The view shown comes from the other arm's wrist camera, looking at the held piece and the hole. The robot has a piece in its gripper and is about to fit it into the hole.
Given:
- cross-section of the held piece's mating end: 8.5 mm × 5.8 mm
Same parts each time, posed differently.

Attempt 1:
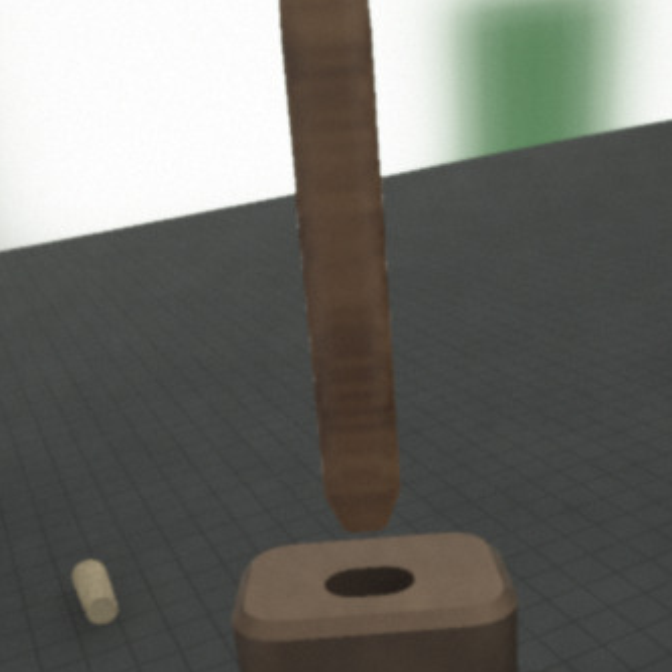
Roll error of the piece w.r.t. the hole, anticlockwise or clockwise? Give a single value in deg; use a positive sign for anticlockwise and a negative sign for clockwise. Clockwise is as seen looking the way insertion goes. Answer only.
0
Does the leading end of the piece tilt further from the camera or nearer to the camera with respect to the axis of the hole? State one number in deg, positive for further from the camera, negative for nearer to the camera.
0
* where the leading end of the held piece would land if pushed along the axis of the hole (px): (369, 581)
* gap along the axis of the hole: 6.9 mm

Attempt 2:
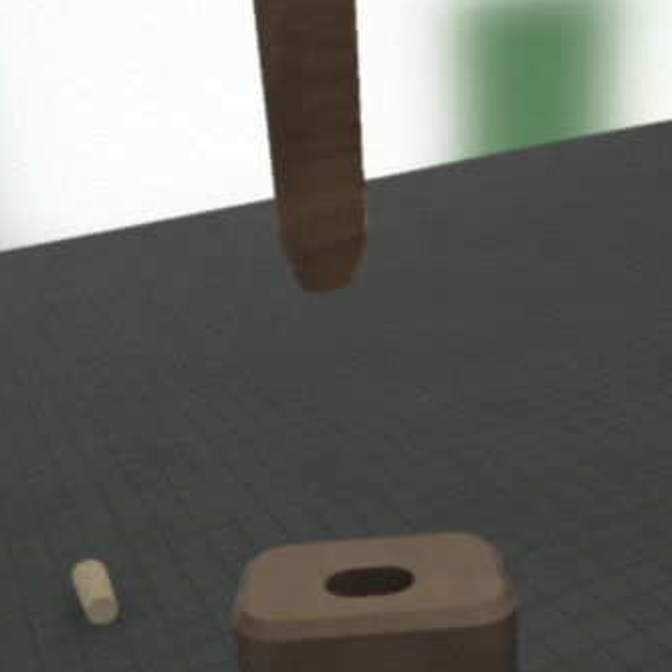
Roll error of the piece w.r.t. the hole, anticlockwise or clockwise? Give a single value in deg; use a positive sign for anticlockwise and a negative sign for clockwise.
+28
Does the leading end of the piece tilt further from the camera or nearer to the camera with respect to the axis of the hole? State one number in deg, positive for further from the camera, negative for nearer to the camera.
+17
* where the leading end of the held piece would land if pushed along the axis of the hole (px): (354, 601)
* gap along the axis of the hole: 33.9 mm

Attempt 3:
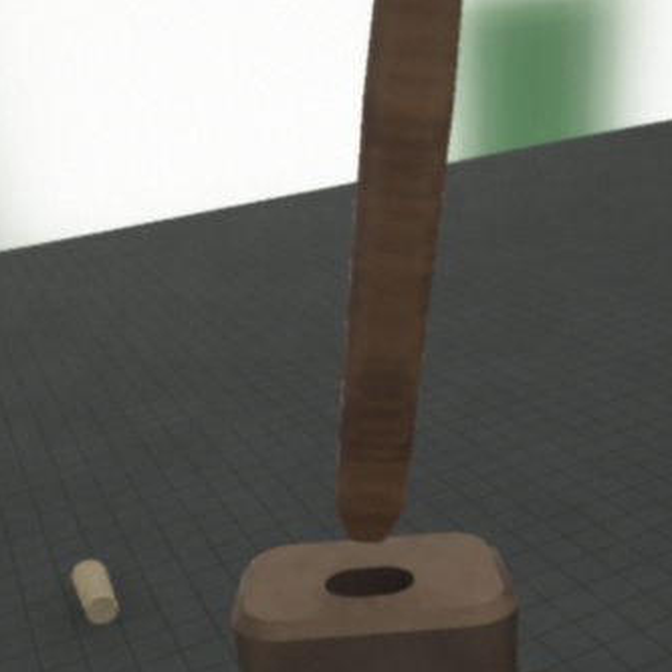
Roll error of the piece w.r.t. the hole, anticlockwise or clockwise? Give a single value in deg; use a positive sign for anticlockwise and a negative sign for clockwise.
+1
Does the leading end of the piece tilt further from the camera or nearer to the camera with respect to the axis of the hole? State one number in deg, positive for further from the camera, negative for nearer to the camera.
+12
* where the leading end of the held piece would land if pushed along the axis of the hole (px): (368, 555)
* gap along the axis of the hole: 2.8 mm

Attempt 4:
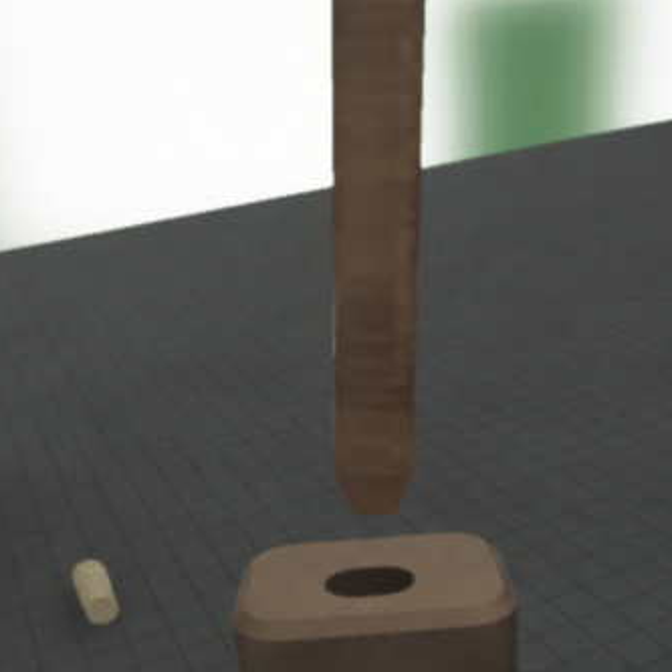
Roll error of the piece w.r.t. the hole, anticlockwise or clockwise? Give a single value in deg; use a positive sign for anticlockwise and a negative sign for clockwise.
-13
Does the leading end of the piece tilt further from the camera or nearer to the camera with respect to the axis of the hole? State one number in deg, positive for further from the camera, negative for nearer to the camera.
0
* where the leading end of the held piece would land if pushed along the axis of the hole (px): (379, 588)
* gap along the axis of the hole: 9.7 mm

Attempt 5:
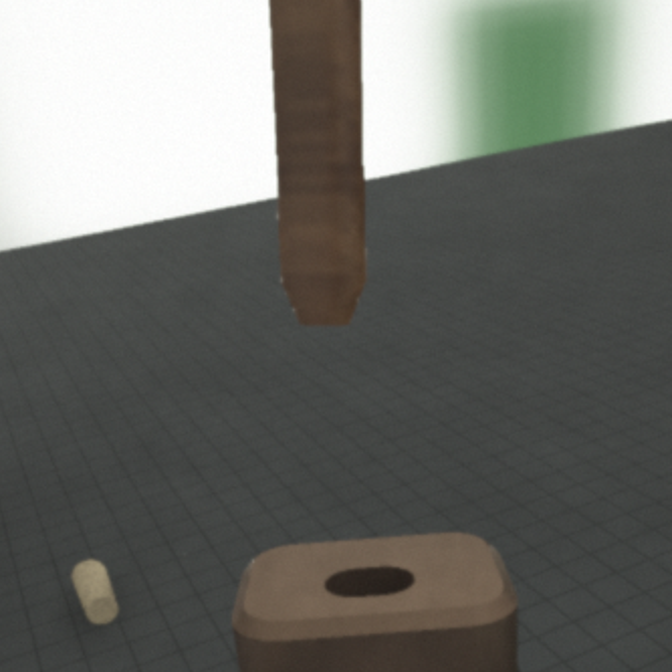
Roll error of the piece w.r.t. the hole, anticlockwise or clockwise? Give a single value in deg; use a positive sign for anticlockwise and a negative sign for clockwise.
-21
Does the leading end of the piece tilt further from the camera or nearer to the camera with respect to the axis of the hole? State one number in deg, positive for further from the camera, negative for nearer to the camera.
-2
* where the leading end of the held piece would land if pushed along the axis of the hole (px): (349, 593)
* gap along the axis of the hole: 29.8 mm

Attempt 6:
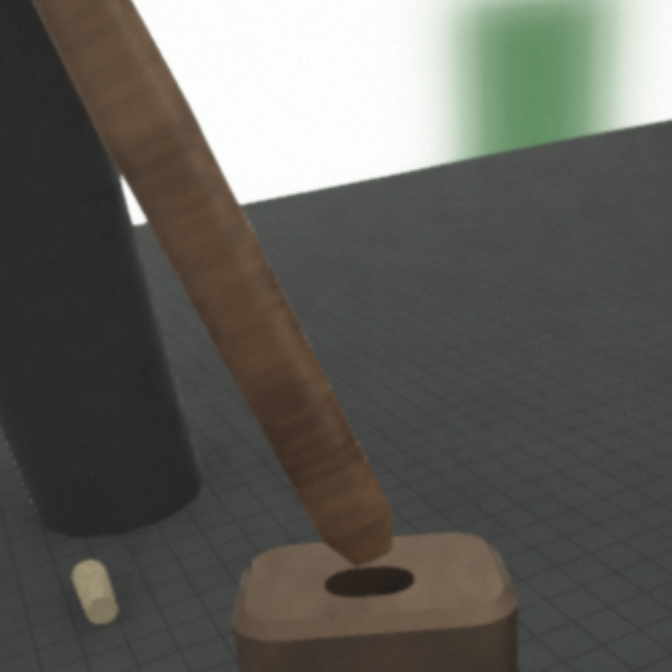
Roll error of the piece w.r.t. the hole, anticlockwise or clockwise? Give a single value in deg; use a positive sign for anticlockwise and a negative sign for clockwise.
-2
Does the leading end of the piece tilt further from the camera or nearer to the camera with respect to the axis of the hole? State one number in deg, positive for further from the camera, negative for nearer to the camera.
+5
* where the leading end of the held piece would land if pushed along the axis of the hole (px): (374, 586)
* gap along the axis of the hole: 4.1 mm

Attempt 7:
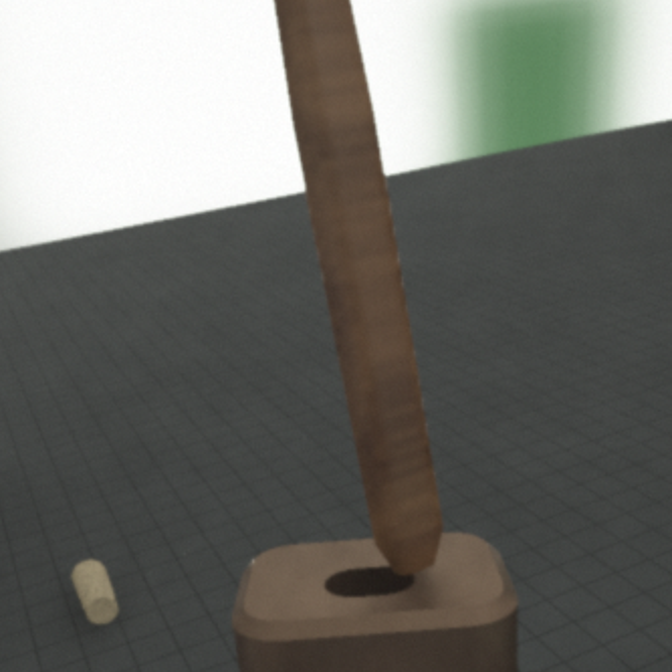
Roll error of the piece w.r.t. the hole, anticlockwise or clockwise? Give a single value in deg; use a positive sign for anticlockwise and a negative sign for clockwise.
+28
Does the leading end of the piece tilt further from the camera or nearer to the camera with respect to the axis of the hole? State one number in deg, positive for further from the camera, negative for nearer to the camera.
-2
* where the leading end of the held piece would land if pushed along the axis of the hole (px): (415, 572)
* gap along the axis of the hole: 0.8 mm

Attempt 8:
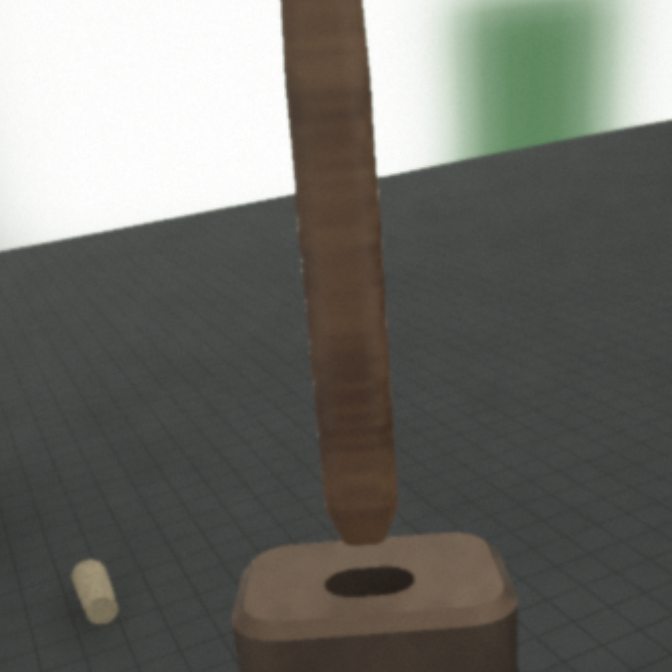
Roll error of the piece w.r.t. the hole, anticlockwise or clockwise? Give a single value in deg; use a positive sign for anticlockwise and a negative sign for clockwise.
-2
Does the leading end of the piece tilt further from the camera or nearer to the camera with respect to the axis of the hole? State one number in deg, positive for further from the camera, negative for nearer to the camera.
0
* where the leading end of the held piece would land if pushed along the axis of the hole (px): (366, 568)
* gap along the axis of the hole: 3.8 mm
